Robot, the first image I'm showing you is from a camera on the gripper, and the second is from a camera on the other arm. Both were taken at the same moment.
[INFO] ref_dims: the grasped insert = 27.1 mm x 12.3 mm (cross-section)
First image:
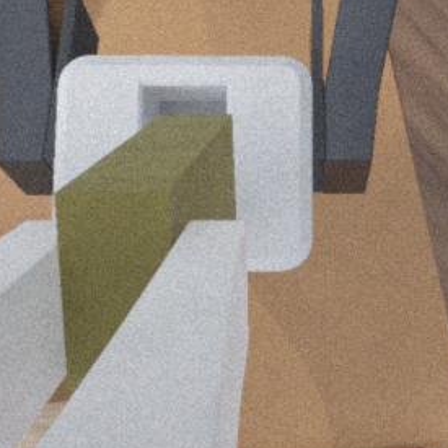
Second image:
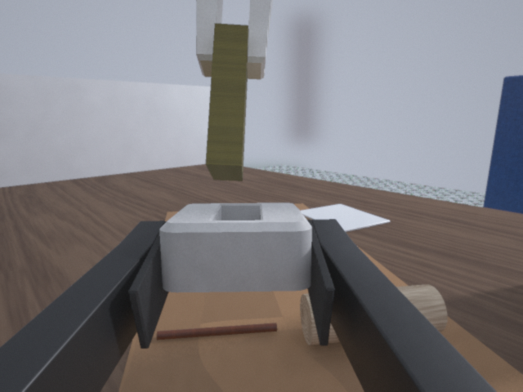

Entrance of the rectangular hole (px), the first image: (182, 165)
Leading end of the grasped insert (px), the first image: (199, 192)
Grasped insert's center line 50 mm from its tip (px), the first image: (125, 301)
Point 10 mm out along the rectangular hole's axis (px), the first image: (175, 160)
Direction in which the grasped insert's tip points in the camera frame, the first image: [0.00, -0.14, 0.99]
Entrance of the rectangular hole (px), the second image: (238, 210)
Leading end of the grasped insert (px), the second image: (226, 173)
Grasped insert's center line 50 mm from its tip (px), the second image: (232, 53)
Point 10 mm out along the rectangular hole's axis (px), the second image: (238, 184)
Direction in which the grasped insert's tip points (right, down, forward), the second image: [-0.04, 0.99, -0.15]
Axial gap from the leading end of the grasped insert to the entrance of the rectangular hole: 13 mm
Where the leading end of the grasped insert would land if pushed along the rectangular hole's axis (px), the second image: (226, 208)
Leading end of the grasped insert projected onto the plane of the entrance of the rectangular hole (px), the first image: (208, 195)
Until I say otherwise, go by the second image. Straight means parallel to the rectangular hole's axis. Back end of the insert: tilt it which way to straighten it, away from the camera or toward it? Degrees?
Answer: Toward the camera, 17°
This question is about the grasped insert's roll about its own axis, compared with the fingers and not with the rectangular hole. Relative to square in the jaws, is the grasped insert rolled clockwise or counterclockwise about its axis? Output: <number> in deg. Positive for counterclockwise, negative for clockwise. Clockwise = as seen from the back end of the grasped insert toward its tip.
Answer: 1
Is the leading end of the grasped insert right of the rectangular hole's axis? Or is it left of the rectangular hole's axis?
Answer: Left
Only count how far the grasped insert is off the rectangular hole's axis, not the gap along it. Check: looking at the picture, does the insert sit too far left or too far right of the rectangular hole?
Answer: Too far left
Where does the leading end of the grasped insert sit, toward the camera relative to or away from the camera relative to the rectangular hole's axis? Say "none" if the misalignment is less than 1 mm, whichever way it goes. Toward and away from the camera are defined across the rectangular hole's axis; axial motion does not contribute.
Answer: Away
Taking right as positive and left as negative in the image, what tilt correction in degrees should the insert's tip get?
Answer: 4°
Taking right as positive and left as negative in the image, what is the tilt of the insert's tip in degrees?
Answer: -4°
